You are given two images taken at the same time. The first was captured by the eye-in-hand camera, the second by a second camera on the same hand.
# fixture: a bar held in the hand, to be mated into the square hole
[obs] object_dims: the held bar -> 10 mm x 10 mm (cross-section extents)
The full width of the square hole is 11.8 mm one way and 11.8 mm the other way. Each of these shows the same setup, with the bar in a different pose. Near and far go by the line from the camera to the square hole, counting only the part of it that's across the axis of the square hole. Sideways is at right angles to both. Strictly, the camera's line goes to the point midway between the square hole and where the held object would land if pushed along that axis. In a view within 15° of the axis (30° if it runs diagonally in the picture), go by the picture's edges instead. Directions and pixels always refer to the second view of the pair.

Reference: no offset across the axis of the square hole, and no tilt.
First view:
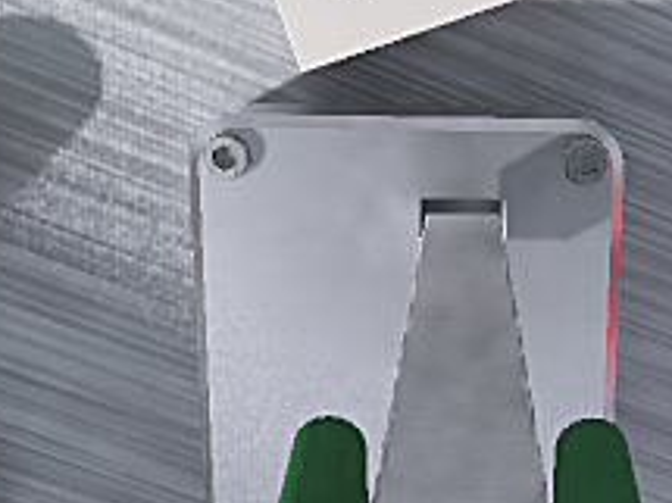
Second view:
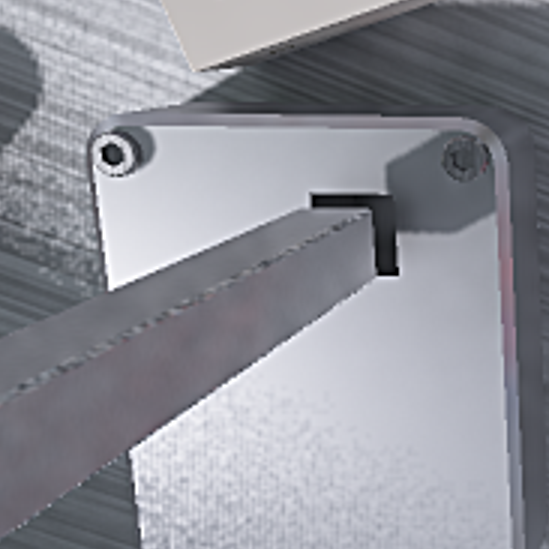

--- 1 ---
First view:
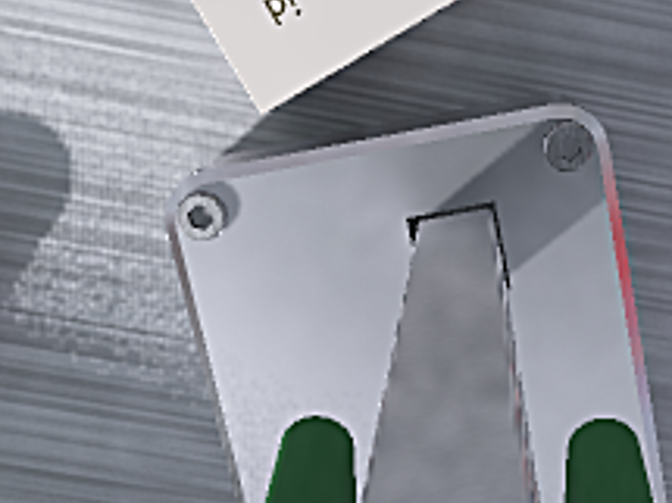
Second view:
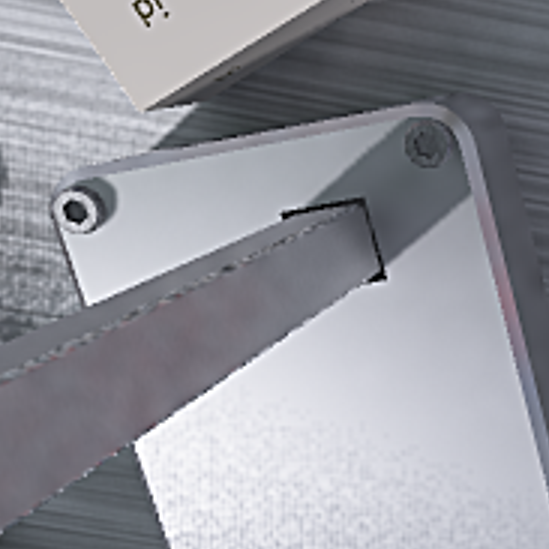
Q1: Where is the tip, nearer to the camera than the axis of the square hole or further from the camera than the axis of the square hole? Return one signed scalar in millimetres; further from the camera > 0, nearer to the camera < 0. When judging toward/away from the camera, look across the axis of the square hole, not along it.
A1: -0.4

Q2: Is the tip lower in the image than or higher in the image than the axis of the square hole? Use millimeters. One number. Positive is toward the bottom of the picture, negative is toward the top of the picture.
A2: -0.1

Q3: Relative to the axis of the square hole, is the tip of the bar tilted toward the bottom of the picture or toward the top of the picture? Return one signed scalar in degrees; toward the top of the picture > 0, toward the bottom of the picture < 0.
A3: 0.0

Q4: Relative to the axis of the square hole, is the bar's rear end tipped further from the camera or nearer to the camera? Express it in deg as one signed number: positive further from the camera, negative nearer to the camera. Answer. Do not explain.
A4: -0.1
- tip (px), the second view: (336,244)

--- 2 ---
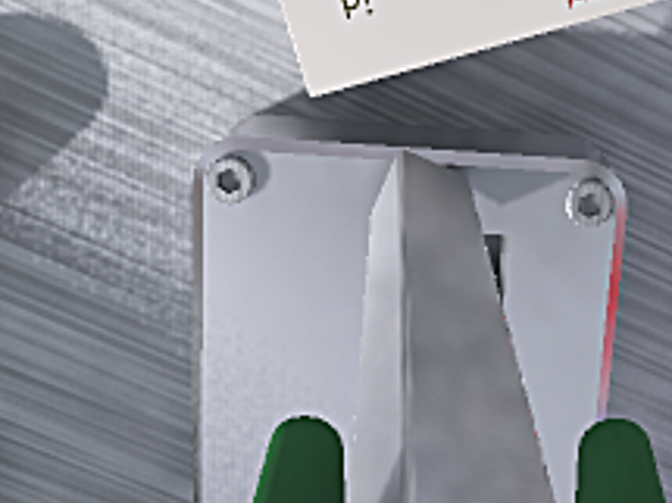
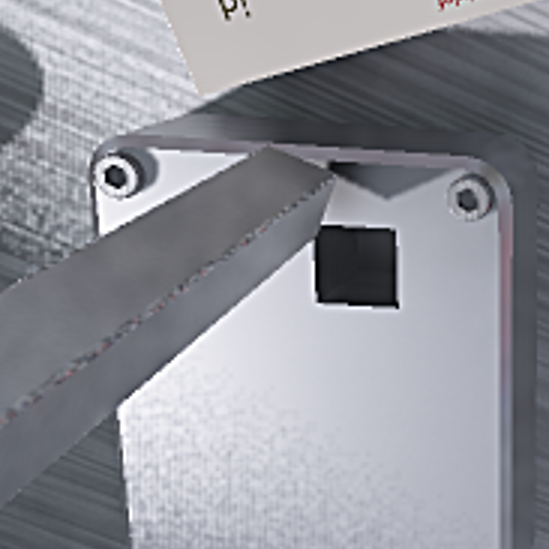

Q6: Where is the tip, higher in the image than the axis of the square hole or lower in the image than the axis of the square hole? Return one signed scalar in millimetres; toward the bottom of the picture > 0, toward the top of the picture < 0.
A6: -12.0

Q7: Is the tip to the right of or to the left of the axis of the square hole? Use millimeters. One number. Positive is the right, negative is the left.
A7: -5.4

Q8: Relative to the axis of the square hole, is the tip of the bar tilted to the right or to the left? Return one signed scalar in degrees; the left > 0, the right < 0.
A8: 2.8

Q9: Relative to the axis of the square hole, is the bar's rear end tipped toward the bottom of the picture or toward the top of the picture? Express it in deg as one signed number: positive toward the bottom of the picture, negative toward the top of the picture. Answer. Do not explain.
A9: 0.9
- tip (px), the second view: (290,192)

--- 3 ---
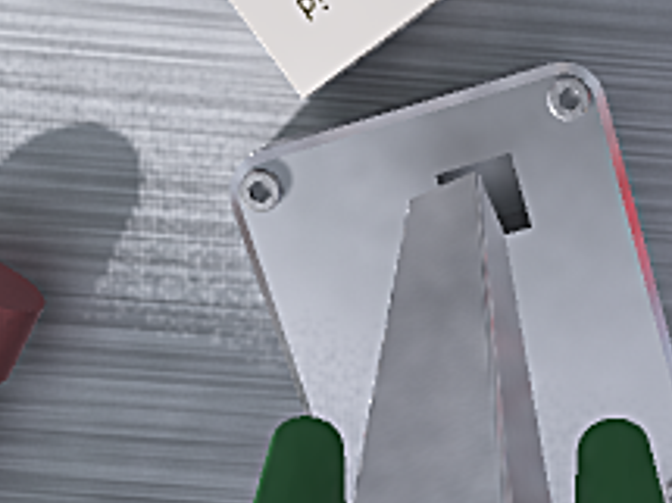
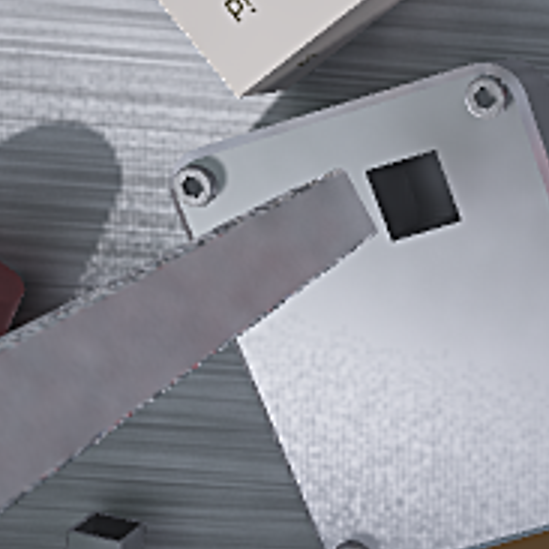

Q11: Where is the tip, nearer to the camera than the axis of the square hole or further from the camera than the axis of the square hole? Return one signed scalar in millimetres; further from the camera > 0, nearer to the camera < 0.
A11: 3.0

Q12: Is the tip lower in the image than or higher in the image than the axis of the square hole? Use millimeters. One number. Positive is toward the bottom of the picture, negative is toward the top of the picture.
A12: -2.7

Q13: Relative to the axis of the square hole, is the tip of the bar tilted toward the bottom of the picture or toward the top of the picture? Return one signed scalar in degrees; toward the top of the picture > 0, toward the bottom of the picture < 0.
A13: 2.8
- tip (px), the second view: (328,214)

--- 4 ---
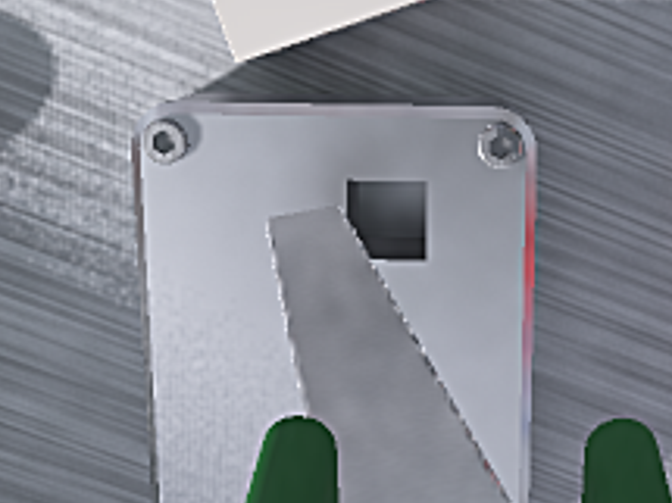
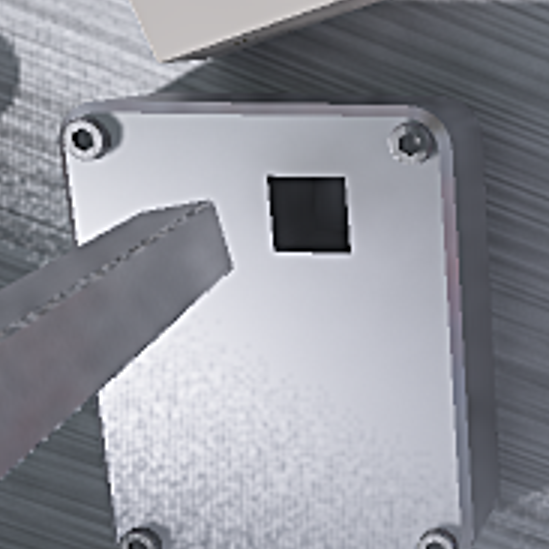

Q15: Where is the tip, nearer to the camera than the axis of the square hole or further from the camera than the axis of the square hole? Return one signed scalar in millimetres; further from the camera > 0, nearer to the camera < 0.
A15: 7.9

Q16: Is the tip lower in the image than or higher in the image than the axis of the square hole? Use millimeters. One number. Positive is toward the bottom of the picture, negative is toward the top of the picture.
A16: -3.3

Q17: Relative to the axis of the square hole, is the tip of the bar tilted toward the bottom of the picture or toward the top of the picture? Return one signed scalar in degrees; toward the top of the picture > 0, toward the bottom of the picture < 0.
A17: 4.1

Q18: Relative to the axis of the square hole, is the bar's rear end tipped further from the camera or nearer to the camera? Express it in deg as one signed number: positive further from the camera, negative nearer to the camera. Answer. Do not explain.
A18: -9.1
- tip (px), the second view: (185,242)

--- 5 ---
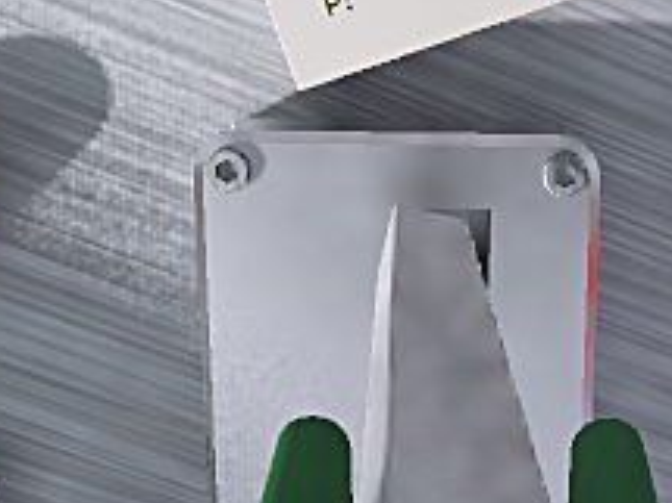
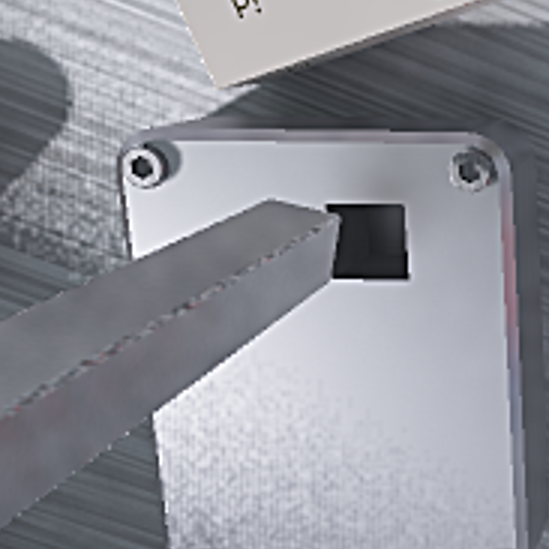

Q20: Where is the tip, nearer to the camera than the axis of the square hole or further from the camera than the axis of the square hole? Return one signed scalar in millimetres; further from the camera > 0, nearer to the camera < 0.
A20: 1.2

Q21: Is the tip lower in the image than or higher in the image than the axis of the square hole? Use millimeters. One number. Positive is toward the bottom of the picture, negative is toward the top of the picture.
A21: -4.8

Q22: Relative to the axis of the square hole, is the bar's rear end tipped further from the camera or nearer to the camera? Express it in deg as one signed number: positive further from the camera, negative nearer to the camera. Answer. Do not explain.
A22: -2.2
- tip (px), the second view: (298,241)
